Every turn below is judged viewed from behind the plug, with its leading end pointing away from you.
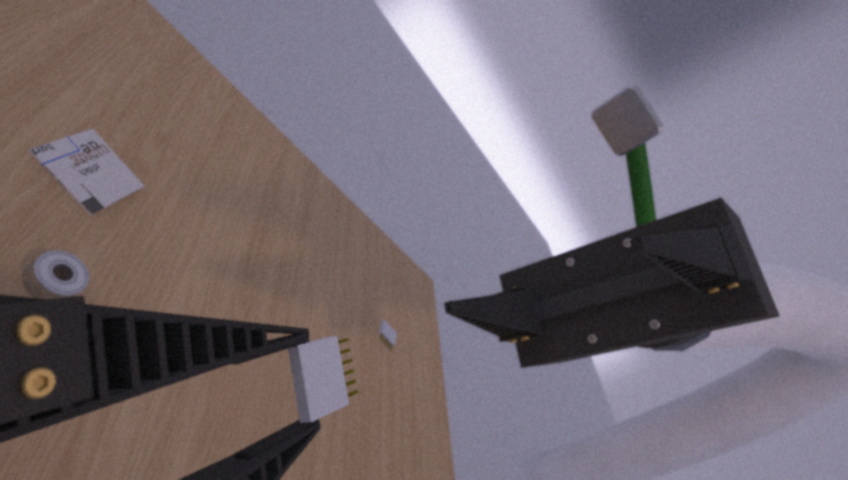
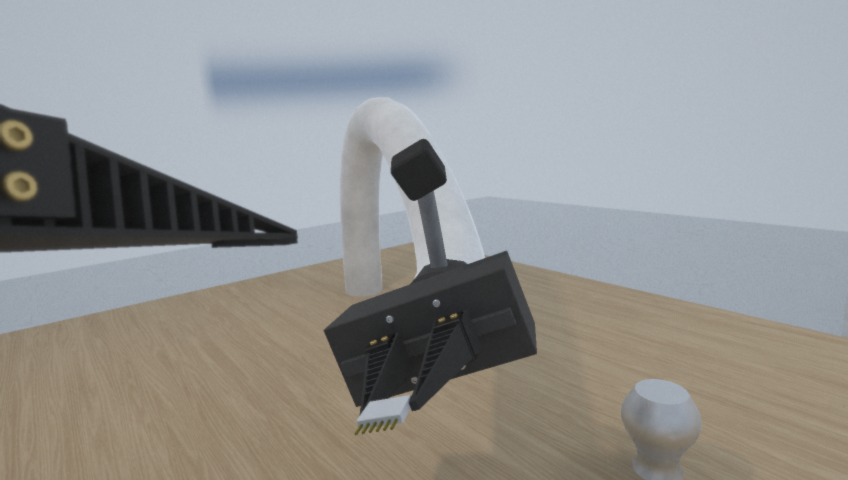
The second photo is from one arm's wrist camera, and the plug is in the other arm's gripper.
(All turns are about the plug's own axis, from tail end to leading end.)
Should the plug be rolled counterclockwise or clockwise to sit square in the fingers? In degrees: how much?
6° clockwise

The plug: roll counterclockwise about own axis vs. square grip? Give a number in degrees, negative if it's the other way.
6

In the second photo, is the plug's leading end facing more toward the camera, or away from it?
toward
